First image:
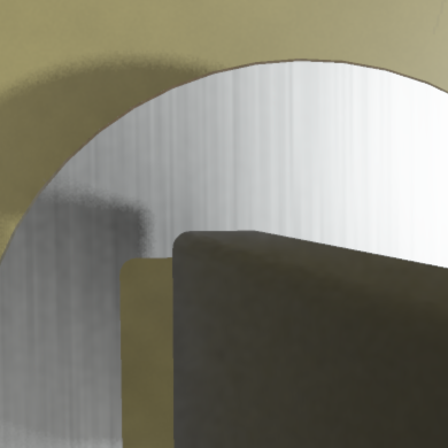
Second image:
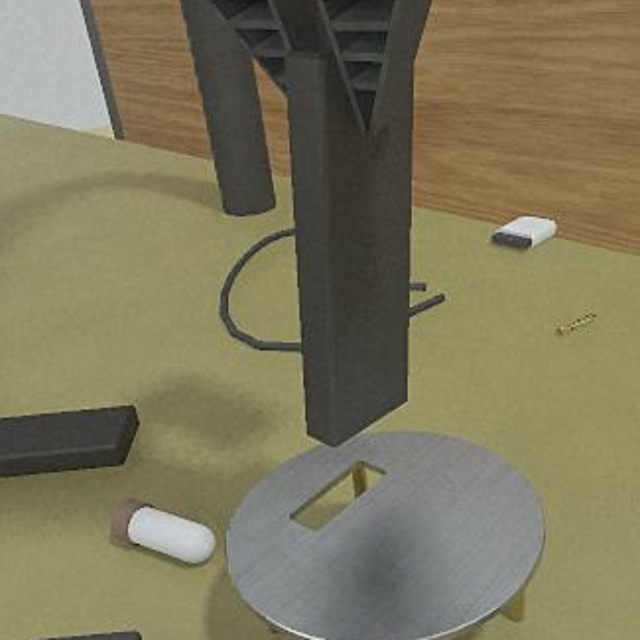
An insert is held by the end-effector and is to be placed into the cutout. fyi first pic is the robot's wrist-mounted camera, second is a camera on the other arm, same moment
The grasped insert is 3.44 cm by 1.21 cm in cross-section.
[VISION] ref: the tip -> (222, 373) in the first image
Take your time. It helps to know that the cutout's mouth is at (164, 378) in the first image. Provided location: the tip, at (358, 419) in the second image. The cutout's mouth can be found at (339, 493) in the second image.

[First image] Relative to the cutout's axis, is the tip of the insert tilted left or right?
left
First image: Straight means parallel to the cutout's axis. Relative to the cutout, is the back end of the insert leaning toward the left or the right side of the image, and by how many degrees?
Toward the right side, 3 degrees
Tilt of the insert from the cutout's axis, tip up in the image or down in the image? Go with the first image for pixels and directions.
down
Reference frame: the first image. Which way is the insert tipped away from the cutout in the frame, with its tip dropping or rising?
dropping
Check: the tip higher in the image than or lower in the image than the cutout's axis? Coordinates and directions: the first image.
higher
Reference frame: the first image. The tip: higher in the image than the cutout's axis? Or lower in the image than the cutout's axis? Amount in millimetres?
higher, 7 mm
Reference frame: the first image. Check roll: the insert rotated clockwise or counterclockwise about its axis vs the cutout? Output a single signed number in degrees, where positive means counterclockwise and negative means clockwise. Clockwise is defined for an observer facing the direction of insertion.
-1
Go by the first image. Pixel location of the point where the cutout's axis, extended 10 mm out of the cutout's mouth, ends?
(167, 395)
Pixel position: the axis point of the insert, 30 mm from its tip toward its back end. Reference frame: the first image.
(268, 423)
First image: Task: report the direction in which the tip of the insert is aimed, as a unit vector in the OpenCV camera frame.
[-0.03, 0.01, 1.00]
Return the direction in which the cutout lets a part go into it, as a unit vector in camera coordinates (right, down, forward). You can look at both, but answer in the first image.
[0.02, -0.05, 1.00]
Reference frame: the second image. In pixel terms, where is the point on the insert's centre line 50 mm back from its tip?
(356, 257)
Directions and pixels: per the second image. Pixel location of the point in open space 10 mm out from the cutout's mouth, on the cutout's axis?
(335, 467)
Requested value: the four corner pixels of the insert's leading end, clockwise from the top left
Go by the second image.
(309, 436), (380, 393), (404, 402), (334, 448)
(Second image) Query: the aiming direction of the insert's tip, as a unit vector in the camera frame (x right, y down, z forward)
[-0.02, 0.86, 0.51]
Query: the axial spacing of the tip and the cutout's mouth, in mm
26 mm
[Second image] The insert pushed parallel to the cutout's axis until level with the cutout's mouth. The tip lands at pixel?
(367, 488)
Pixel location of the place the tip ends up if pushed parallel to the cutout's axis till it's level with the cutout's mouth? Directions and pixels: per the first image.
(205, 332)
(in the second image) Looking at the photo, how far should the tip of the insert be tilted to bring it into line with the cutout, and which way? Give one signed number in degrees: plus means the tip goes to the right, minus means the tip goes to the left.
5°
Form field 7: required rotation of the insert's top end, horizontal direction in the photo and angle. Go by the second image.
Left, 5°
